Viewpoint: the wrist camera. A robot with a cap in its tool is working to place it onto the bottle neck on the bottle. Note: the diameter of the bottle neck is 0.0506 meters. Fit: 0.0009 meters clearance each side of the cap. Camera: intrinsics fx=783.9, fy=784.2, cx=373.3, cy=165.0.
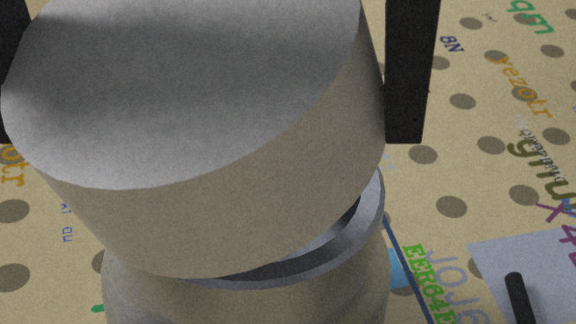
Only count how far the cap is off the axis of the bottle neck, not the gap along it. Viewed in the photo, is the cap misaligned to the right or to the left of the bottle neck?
Left
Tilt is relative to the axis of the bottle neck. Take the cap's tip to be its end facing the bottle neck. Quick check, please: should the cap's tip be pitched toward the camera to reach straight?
Yes
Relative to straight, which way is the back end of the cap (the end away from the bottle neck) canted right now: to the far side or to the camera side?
Camera side
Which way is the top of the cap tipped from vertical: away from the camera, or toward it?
toward
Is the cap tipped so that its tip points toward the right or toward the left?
Its tip points toward the right.
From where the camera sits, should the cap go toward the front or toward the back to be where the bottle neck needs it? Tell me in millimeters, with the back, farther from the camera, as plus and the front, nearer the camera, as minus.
+1 mm
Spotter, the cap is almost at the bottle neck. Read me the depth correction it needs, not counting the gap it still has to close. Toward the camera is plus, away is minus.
-1 mm
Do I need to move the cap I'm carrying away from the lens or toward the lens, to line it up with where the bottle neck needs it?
I need to move it away from the lens.
